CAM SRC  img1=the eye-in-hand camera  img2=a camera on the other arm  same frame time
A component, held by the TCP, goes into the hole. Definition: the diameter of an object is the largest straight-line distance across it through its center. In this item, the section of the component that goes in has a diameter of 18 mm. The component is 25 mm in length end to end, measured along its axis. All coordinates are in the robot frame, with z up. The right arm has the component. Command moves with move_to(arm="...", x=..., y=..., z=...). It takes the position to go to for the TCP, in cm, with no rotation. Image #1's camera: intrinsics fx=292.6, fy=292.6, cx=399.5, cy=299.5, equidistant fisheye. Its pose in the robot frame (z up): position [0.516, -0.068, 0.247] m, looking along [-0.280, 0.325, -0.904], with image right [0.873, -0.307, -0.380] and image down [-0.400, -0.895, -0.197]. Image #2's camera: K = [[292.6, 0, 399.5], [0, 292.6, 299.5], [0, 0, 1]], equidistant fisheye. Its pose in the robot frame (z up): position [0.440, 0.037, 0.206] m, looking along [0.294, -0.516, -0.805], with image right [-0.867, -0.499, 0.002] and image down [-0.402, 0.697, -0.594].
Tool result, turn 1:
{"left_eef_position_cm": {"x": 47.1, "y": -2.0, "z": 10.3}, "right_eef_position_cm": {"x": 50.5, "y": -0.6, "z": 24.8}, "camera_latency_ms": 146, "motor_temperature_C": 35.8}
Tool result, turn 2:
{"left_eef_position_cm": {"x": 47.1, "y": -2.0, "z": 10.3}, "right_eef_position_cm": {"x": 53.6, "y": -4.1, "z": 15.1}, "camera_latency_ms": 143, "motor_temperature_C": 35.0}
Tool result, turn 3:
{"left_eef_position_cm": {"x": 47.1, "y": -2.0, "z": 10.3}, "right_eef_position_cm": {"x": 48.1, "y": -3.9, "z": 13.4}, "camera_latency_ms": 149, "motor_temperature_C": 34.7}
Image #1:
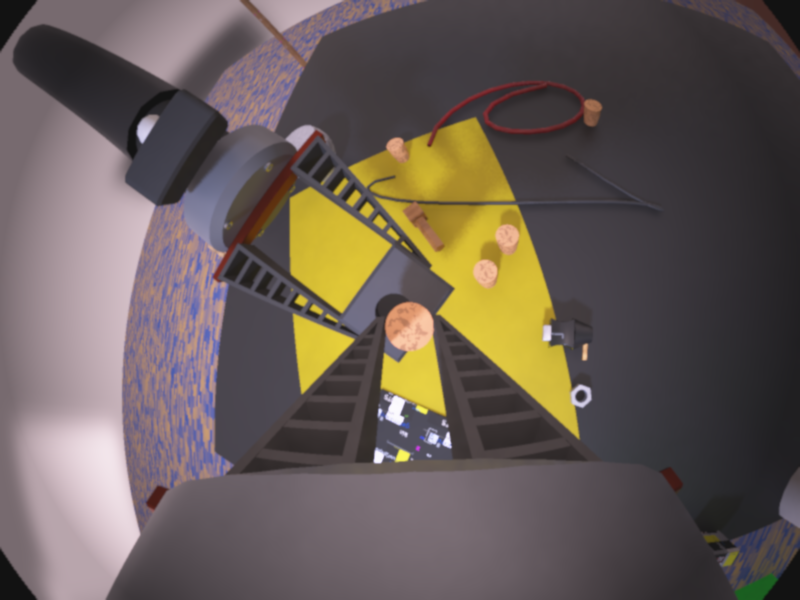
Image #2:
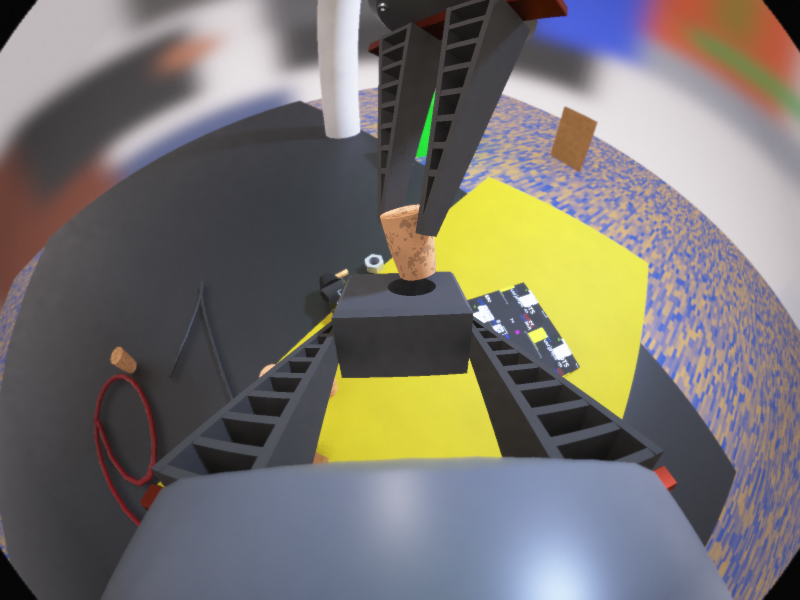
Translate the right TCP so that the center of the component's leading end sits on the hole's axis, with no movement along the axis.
move_to(arm="right", x=48.0, y=-3.2, z=13.8)

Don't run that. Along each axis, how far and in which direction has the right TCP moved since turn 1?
{"x": -2.4, "y": -3.3, "z": -11.4}
